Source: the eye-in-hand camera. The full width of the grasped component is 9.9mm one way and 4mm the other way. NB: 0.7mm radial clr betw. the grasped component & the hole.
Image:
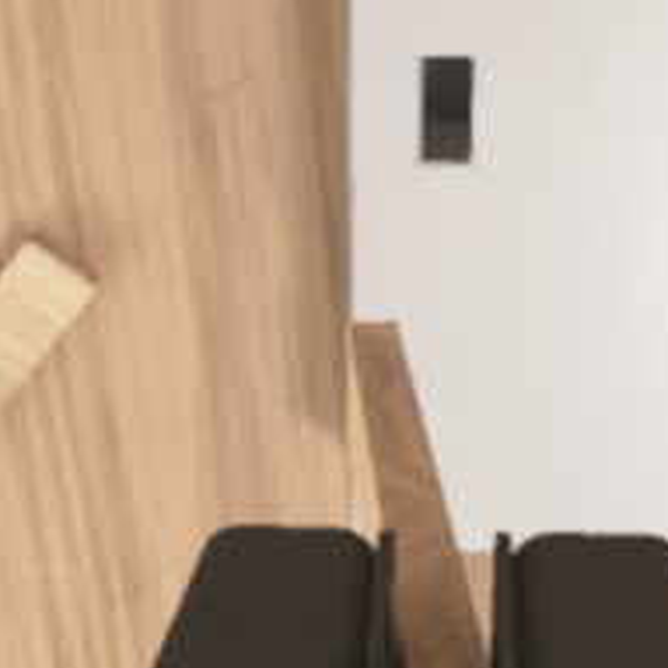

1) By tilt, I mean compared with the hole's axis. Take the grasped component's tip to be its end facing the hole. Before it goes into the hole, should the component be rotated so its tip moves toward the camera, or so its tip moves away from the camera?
It should be rotated so its tip moves toward the camera.
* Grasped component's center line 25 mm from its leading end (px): (392, 487)
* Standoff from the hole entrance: 50.4 mm
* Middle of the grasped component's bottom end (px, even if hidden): (371, 378)
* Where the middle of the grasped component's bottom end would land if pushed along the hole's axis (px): (394, 171)
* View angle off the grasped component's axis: 17.3°
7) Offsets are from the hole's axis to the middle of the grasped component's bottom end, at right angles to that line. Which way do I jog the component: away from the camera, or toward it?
toward
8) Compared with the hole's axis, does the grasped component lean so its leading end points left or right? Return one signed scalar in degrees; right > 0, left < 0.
-5.5
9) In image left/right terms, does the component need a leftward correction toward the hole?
No
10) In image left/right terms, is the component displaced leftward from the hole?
Yes
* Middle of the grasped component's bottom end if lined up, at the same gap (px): (440, 303)
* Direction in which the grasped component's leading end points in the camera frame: [-0.09, -0.33, 0.94]
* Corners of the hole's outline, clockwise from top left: (422, 56), (474, 57), (471, 163), (420, 162)
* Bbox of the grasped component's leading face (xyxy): [353, 325, 389, 430]
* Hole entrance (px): (446, 110)
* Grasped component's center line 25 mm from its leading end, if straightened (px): (353, 538)
